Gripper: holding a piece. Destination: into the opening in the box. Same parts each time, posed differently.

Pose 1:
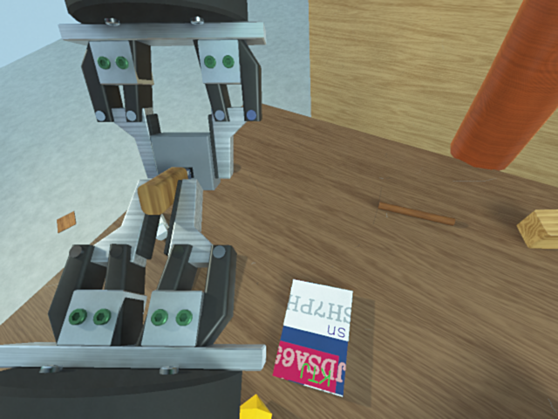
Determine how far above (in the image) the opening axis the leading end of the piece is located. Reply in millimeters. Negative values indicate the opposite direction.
0
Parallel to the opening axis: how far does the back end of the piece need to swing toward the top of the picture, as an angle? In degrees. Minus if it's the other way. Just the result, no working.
0.0
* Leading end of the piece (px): [185, 174]
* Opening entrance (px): [187, 172]
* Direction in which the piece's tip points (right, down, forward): [0.02, -0.39, 0.92]

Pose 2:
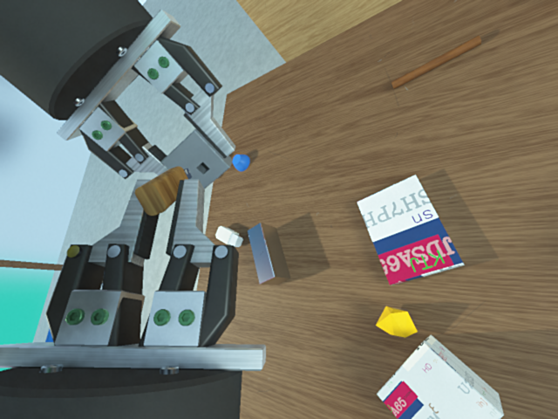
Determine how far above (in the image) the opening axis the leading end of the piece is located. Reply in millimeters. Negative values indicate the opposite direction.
4
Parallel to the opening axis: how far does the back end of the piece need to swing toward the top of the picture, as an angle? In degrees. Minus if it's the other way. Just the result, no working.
-4.4
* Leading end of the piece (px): [185, 174]
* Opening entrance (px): [203, 168]
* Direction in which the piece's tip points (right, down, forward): [0.02, -0.39, 0.92]

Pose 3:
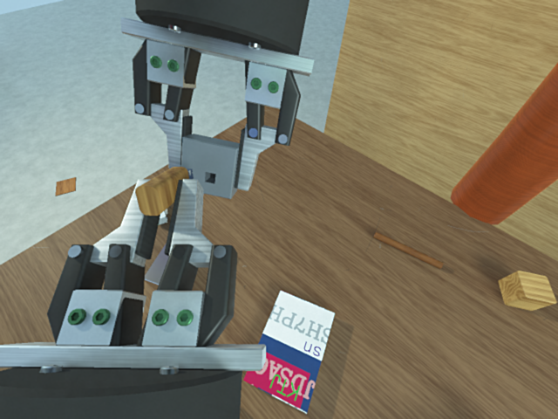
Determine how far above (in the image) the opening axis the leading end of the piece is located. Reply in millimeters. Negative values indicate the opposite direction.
4
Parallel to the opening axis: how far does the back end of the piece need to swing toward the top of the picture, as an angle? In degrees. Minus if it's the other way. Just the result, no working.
1.8
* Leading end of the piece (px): [188, 173]
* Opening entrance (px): [210, 177]
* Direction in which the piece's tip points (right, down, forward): [0.08, -0.41, 0.91]

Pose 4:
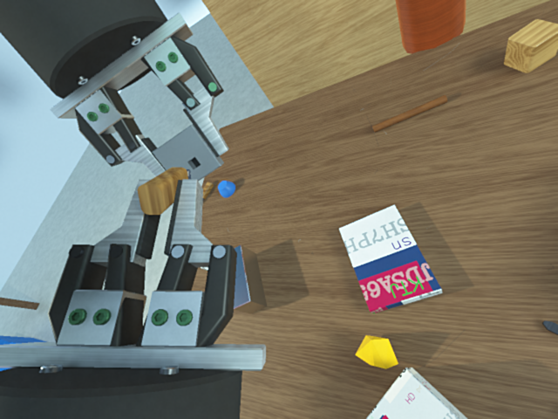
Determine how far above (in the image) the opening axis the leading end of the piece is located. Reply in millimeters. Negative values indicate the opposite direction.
-2
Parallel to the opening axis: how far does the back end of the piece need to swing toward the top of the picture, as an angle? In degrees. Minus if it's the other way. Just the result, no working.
5.9
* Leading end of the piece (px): [186, 174]
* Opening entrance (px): [194, 163]
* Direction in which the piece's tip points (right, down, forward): [0.02, -0.39, 0.92]

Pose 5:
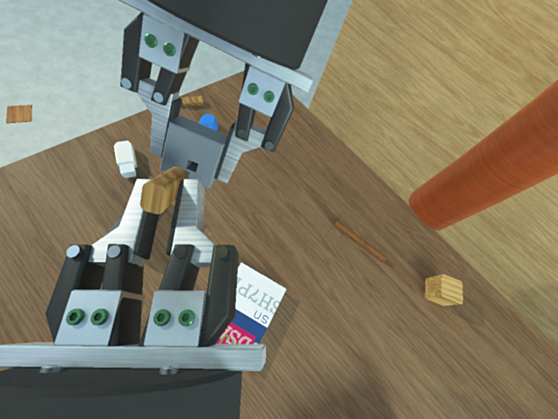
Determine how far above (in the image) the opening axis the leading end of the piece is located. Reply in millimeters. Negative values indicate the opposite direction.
0
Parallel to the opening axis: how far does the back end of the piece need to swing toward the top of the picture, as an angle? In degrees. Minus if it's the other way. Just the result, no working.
-10.0
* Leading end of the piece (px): [184, 175]
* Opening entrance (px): [192, 166]
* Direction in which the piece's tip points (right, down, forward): [-0.03, -0.36, 0.93]

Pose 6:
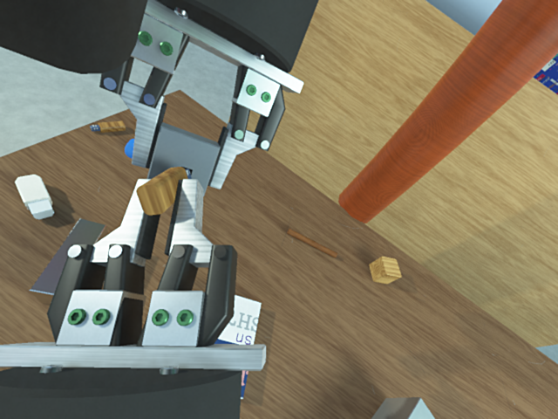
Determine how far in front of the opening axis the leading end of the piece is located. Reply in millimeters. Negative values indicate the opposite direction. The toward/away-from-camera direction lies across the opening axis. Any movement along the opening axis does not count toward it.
0
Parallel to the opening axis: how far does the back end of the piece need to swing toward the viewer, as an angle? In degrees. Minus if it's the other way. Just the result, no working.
-0.1
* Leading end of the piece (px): [185, 174]
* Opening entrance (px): [185, 173]
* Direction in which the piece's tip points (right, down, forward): [0.02, -0.39, 0.92]

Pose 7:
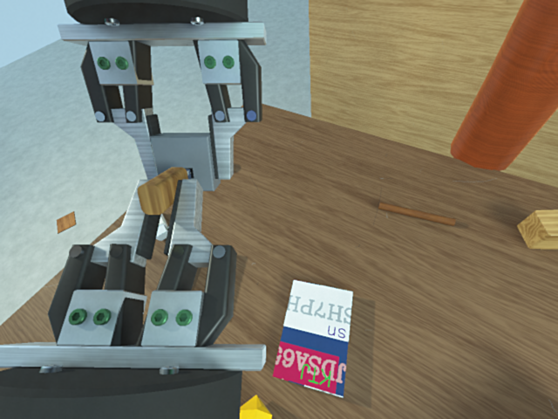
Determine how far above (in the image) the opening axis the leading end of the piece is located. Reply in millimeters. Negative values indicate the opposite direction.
0
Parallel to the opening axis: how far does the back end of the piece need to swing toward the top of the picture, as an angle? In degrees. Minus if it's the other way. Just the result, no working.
0.0
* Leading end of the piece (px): [185, 174]
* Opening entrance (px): [187, 173]
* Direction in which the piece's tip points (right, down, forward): [0.02, -0.39, 0.92]

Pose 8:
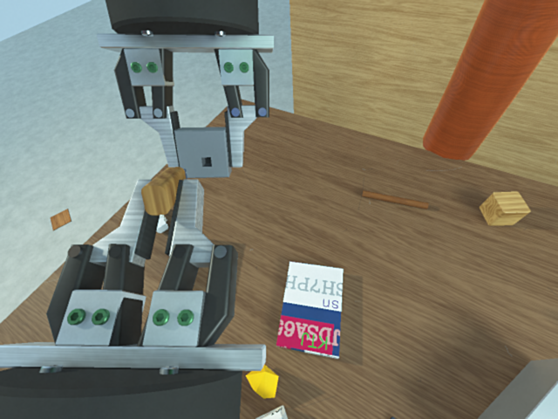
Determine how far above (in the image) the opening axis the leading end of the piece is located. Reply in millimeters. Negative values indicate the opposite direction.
0
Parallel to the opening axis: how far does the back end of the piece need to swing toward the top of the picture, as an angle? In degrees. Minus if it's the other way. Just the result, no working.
0.0
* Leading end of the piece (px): [181, 173]
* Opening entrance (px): [206, 162]
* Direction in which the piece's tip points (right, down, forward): [-0.08, -0.40, 0.91]
